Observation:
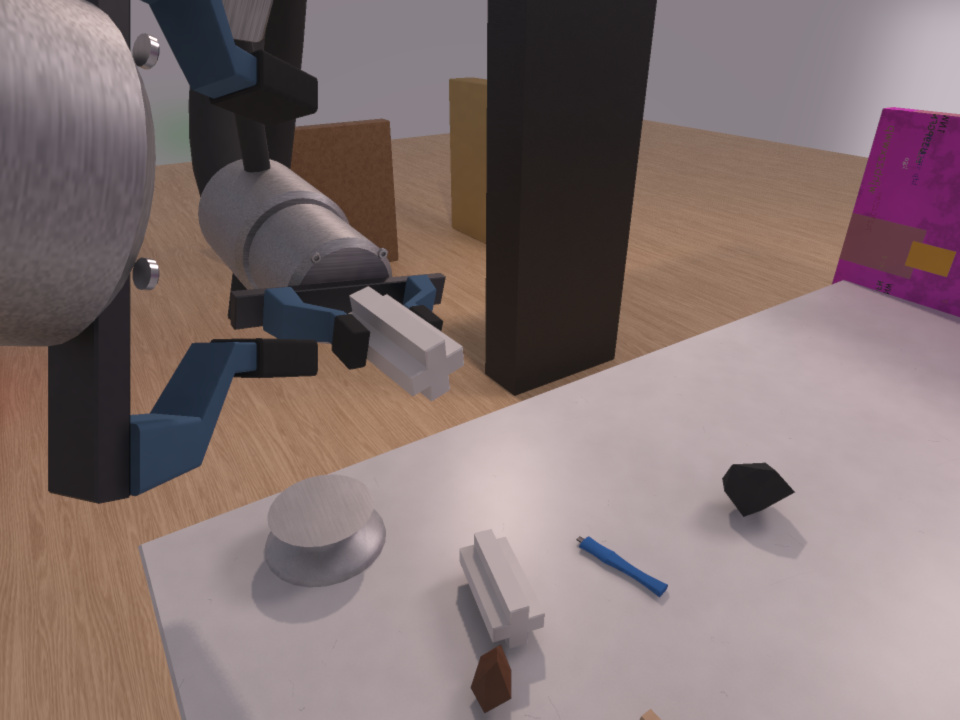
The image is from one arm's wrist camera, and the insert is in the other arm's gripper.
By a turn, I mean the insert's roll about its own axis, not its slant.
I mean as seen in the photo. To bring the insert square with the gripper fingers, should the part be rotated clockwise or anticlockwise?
Clockwise

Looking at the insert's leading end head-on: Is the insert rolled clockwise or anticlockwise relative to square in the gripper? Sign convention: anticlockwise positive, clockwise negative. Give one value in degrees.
+18
